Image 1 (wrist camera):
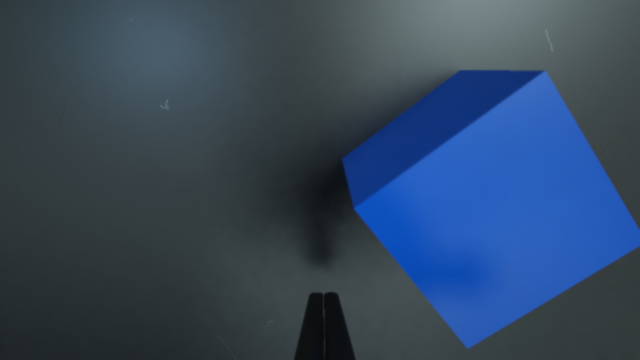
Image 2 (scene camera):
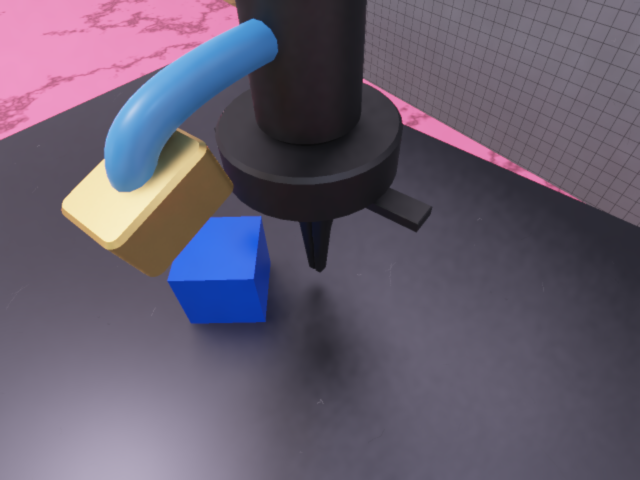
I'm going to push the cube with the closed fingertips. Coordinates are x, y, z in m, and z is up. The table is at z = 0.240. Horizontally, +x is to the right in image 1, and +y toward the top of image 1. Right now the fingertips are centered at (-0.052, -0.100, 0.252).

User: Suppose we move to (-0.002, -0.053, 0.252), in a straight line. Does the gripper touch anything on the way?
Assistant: Yes.

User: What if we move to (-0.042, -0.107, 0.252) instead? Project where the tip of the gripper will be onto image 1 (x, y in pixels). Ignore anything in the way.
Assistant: (353, 318)

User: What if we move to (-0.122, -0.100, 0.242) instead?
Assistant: (127, 283)
